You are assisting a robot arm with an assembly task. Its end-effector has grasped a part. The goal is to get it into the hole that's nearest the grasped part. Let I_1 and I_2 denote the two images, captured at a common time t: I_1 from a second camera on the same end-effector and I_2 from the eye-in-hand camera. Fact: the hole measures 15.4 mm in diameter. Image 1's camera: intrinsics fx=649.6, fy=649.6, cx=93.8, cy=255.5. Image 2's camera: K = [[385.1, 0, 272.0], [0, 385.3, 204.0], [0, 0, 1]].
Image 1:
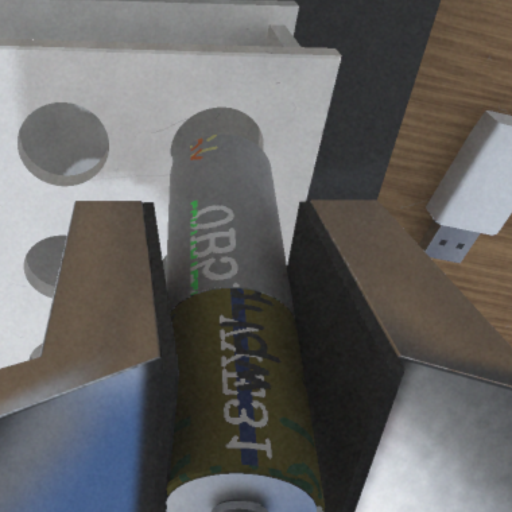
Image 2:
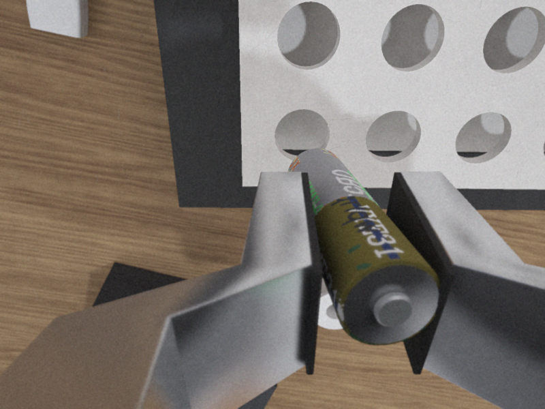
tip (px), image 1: (220, 175)
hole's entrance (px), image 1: (216, 150)
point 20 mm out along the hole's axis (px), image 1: (234, 214)
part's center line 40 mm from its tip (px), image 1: (233, 413)
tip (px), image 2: (315, 175)
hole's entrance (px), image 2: (302, 136)
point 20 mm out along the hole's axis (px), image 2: (309, 168)
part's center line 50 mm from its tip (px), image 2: (391, 306)
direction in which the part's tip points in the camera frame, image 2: [-0.10, -0.41, 0.91]
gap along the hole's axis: 0.0161 m
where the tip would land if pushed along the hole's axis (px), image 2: (308, 149)
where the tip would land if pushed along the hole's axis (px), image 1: (207, 128)

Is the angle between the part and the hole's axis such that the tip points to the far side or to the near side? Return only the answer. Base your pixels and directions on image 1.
near side

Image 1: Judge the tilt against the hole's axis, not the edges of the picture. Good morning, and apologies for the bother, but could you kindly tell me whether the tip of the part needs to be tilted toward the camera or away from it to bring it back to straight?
Away

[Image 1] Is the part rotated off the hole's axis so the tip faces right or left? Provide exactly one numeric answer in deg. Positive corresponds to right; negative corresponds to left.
7

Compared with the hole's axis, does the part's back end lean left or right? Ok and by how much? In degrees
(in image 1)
left, 7 degrees

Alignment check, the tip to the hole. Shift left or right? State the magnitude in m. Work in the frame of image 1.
right, 0.0005 m

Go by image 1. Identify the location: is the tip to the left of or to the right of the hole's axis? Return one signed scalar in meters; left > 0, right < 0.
0.0005

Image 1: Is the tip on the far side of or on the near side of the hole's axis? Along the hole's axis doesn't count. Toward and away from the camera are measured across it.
near side

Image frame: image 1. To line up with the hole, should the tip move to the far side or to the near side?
far side

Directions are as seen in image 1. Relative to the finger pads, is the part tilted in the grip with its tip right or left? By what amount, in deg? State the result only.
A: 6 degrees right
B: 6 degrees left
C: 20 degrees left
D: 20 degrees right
A

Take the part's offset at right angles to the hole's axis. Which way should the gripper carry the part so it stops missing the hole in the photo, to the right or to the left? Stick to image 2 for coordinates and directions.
It should carry it to the left.

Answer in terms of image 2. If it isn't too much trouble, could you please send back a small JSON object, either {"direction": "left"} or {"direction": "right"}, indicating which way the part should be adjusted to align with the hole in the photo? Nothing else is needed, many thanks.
{"direction": "left"}
